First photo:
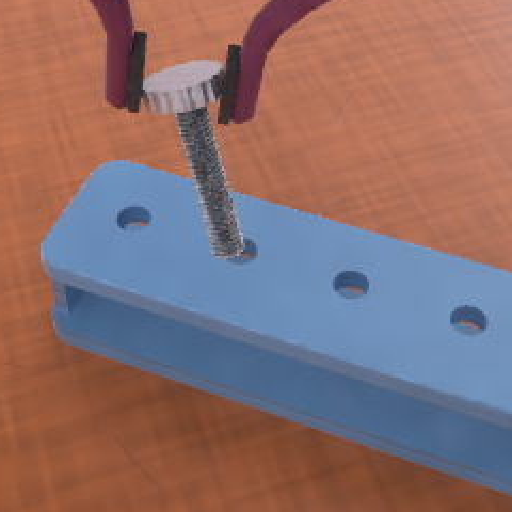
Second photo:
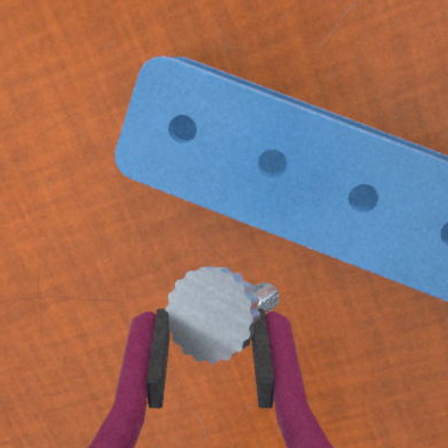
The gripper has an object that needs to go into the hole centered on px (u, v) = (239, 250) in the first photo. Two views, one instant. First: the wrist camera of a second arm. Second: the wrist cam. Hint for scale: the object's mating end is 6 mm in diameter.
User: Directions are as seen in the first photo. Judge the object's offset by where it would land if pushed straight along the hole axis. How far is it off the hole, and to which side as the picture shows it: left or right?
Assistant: 2.0 mm to the left
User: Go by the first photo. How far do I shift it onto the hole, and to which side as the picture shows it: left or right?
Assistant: 2.0 mm to the right
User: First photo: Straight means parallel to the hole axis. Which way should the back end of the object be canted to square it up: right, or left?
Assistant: It should be canted right.
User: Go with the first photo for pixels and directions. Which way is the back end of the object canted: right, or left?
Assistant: It's canted left.
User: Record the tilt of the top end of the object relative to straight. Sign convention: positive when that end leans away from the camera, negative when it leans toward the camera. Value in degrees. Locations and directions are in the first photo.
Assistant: 22°
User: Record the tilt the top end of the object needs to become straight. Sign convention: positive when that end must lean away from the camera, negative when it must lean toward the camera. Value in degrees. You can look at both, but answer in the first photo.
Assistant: -22°
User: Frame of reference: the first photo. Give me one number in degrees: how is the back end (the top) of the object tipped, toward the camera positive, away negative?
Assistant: -22°
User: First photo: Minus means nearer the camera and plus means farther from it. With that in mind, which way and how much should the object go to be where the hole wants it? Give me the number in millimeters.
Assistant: +23.5 mm
